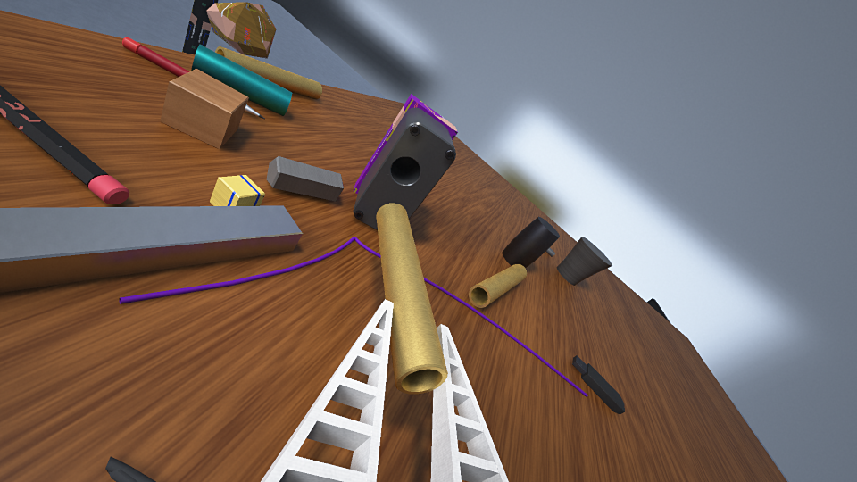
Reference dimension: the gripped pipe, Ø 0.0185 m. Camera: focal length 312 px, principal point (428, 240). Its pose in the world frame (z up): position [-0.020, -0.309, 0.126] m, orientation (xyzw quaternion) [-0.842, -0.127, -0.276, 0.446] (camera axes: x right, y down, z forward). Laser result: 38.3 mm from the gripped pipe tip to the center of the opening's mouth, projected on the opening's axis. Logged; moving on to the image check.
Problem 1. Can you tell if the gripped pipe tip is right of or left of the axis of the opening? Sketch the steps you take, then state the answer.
Tip at (391, 216), opening at (405, 171)
Gap along the axis ≈ 38.3 mm
Pushed straight in, it lands at (394, 187)
Its miss has a component of 10.5 px left
Scale that way ≈ 1.47 px/mm
Offset = 10.5 / 1.47 = 7.1 mm
Answer: Left

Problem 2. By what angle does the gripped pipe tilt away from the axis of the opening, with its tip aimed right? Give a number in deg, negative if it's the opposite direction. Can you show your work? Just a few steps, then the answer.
Tip at (391, 216)
50 mm back along its center line: (402, 273)
If it were straight, that would be at (387, 271)
The difference has a component of 15.2 px right
At about 2.14 px/mm, that's 15.2 / 2.14 = 7.1 mm
Its tail end leans asin(7.1 / 50) = 8° that way, so its tip points left
Answer: -8

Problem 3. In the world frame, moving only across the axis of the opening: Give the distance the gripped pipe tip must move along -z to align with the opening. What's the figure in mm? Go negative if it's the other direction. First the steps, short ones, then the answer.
Move right ≈ 7.2 mm, along [0.87, 0.02, 0.49]
Move farther from the camera ≈ -12.7 mm, along [0.49, 0.01, -0.87]
z: 7.2 × 0.49 + -12.7 × -0.87 = 14.6 mm
Answer: -14.6

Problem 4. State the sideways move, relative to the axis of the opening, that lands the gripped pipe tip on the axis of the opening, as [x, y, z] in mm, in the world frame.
[0.0, 0.0, 14.6]

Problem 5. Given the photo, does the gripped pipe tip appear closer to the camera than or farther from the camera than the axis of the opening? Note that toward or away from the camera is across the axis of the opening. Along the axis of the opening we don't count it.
Farther

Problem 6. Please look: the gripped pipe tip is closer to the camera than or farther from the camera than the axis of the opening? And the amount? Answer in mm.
Farther, 12.7 mm

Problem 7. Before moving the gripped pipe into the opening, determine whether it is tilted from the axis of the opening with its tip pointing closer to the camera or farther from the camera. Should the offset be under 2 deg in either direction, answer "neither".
neither

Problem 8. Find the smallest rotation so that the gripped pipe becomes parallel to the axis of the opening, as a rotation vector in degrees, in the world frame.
[3, 0, -8]

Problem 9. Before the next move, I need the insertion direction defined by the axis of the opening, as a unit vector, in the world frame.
[-0.02, 1.00, 0.00]
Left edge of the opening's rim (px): (390, 170)
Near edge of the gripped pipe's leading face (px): (392, 203)
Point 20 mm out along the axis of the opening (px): (405, 184)
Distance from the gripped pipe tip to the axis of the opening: 14.6 mm
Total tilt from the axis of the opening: 8 deg
